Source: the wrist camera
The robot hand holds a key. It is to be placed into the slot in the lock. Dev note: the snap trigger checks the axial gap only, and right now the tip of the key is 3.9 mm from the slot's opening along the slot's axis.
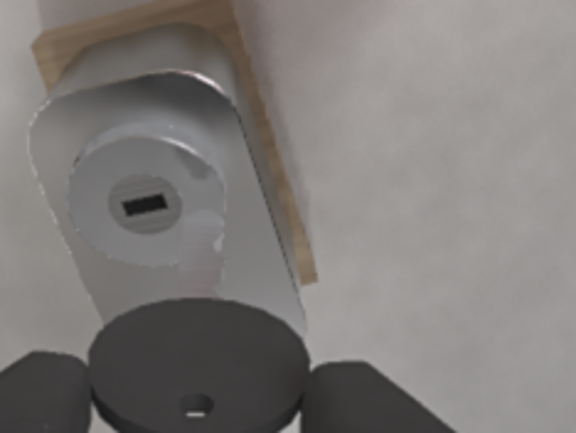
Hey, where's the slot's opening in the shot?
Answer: (144, 205)
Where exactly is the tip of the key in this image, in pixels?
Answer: (205, 217)
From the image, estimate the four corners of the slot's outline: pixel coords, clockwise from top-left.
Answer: (120, 201), (163, 192), (168, 208), (127, 216)
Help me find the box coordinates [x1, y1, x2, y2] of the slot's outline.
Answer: [120, 192, 168, 216]
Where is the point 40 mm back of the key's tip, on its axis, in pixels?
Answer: (198, 376)
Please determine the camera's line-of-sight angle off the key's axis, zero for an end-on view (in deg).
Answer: 32 degrees
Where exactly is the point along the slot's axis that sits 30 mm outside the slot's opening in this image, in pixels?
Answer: (123, 308)
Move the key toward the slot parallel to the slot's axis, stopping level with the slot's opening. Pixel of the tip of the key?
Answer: (206, 205)
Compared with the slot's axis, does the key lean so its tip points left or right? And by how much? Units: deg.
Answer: 0 degrees
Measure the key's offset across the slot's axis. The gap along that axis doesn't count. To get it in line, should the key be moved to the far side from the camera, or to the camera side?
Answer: To the far side from the camera, 1.2 mm.
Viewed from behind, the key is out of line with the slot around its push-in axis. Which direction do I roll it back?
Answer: Counterclockwise
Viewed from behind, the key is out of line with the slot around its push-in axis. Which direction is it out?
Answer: Clockwise
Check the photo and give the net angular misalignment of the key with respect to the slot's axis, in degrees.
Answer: 0 degrees
